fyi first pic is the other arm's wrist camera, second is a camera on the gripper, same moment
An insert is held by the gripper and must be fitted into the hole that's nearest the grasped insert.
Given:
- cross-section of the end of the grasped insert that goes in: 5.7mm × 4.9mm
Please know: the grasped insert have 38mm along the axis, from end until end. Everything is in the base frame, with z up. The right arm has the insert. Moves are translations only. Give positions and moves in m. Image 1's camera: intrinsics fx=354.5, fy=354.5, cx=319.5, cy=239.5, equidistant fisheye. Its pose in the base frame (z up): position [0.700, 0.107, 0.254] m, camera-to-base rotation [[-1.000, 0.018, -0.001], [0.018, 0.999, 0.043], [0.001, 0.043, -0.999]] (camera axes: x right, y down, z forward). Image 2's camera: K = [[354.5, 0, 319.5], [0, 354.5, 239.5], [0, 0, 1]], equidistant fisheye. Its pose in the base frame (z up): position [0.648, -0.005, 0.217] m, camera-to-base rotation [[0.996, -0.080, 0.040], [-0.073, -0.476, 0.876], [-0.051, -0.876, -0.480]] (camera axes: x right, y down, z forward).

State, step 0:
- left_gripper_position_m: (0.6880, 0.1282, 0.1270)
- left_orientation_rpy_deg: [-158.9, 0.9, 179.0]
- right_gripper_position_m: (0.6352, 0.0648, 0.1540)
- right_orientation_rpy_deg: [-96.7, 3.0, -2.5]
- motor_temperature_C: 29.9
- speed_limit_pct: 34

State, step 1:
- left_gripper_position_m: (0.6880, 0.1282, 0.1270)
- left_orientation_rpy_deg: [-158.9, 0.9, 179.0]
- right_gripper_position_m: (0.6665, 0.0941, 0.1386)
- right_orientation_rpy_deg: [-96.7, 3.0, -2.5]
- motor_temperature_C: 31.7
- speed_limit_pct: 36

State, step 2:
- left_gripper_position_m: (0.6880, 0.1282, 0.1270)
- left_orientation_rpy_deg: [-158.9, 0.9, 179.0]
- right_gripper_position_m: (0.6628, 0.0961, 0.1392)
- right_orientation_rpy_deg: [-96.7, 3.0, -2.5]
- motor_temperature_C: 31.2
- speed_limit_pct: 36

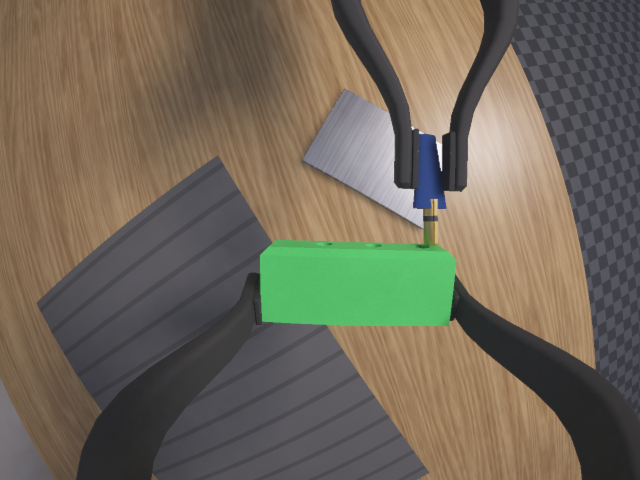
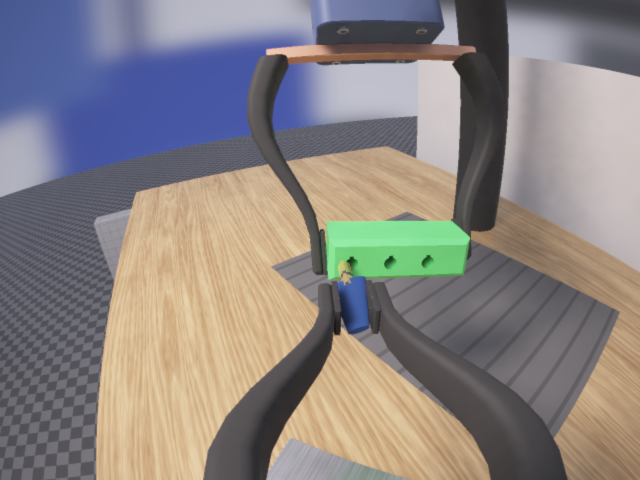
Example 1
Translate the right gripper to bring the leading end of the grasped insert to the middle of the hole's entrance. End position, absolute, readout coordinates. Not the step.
(0.6660, 0.0964, 0.1392)

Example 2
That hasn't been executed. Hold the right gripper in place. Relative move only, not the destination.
(0.0000, 0.0000, 0.0000)

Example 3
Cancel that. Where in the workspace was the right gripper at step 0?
(0.6352, 0.0648, 0.1540)
